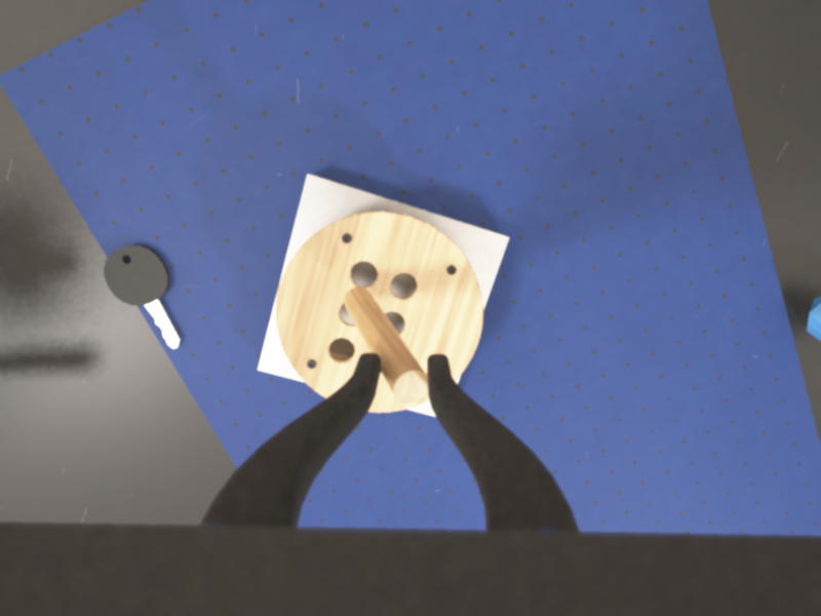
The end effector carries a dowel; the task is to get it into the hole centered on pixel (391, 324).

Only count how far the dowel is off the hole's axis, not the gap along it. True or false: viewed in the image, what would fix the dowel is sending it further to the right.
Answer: True

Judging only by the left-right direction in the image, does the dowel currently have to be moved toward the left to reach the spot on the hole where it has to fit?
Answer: No

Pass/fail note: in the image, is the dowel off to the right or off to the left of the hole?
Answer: Off to the left

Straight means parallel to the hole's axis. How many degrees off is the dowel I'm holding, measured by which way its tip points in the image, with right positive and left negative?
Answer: -17°

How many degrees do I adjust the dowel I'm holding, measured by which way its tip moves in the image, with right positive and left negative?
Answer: 17°

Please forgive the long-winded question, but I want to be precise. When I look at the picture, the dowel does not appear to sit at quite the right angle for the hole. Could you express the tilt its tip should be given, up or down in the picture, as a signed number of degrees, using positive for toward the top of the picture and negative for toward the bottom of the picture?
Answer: -11°

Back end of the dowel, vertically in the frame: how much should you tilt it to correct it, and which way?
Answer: 11°, up

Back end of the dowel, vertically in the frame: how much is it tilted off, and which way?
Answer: 11°, down

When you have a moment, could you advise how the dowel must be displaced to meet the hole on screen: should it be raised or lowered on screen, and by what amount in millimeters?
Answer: Lowered, 13.7 mm
